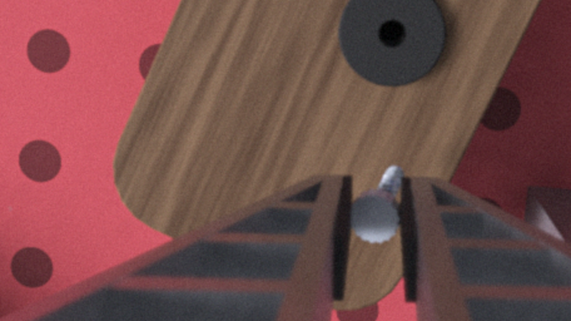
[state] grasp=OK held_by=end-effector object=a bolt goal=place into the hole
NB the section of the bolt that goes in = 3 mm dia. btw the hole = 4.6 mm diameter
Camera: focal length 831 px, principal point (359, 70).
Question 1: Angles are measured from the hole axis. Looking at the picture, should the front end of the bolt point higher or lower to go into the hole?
lower

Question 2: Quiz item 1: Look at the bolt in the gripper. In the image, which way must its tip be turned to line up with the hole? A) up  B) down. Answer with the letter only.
B

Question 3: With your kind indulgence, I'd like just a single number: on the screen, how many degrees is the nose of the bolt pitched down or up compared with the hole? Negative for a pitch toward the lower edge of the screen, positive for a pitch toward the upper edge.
+6.2°

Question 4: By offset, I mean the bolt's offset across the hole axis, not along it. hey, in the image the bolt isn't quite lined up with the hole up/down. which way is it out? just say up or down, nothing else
down

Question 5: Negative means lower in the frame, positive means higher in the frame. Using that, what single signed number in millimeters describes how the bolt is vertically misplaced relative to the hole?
-21.9 mm

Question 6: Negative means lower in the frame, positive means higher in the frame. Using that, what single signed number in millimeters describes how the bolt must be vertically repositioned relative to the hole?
+21.9 mm

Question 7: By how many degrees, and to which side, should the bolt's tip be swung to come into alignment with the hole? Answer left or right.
10.6 degrees, left

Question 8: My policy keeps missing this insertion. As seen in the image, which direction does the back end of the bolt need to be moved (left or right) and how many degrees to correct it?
Right, 10.6 degrees
